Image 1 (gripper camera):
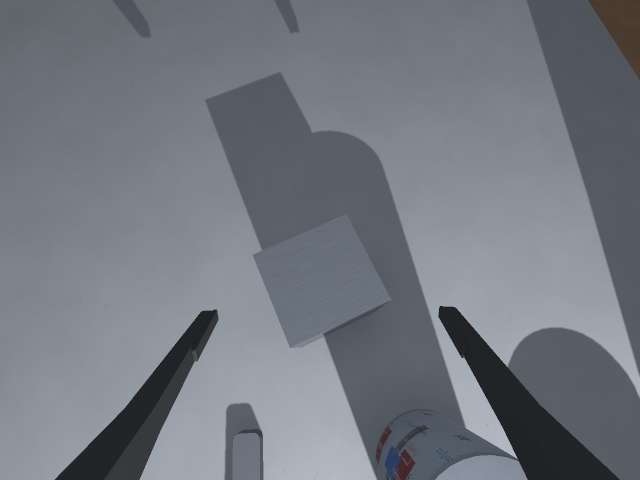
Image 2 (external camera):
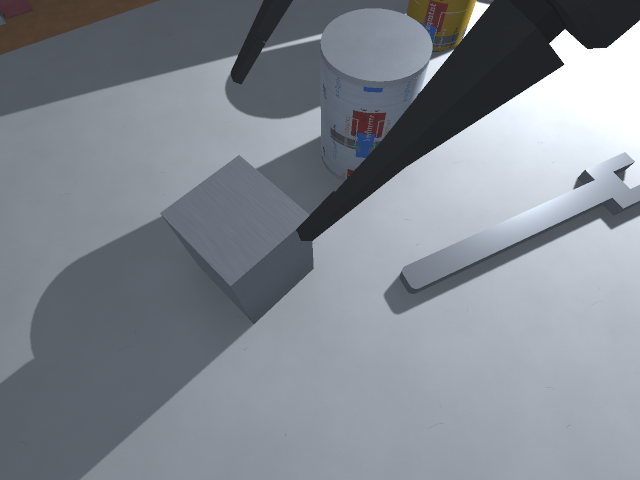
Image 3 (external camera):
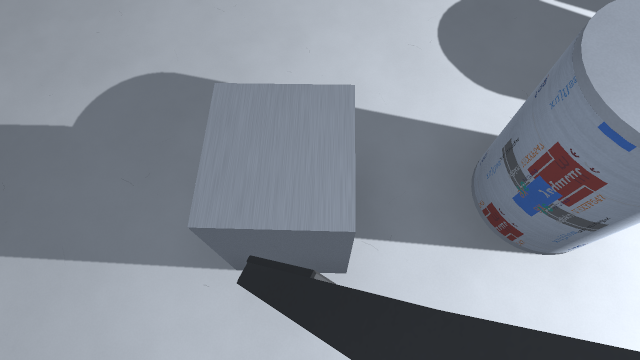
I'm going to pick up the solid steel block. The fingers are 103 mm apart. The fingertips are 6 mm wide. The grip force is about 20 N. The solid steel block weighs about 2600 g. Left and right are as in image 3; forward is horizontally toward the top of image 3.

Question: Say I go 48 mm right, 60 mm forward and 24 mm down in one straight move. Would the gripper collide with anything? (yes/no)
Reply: no
